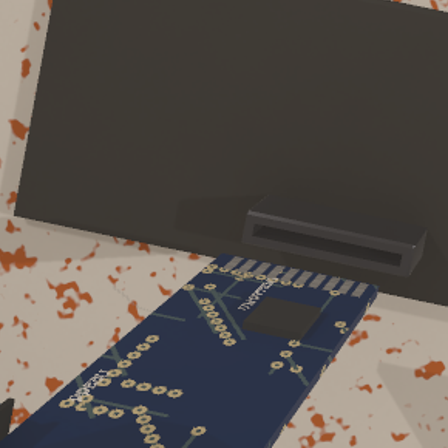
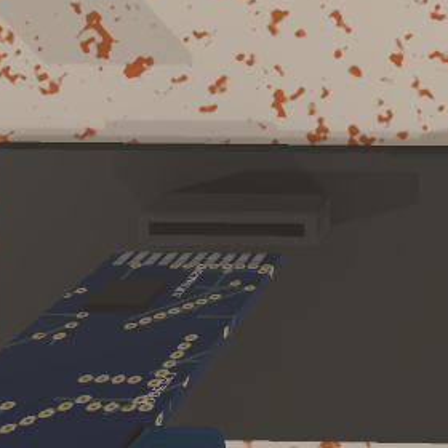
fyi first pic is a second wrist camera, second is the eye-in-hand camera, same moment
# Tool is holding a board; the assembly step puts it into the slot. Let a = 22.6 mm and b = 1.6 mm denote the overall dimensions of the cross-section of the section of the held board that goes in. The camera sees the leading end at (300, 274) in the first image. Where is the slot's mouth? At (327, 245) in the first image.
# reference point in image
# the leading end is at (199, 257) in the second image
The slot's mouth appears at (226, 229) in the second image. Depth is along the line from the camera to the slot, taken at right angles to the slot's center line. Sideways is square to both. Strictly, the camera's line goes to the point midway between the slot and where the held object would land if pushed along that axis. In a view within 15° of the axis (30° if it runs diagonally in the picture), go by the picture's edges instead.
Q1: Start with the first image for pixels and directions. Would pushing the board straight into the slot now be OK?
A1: Yes. It's lined up and straight, so push it straight in.
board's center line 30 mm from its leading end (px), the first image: (178, 405)
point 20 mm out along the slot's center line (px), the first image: (264, 312)
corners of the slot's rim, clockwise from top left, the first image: (254, 223), (402, 254), (399, 266), (252, 235)
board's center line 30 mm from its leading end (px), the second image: (73, 389)
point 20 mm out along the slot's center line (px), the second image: (162, 297)
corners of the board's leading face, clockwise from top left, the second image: (117, 250), (282, 252), (282, 264), (117, 262)
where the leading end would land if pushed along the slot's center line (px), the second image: (227, 228)
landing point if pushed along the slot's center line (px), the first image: (326, 245)

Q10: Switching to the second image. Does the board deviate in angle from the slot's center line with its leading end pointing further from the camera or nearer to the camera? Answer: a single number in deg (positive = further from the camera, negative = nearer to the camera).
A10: 0

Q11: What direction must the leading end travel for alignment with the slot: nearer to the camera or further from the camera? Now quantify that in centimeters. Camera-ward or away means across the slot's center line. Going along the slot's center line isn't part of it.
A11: further, 0.01 cm

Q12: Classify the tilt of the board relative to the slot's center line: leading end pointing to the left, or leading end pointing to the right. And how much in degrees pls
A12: 0°
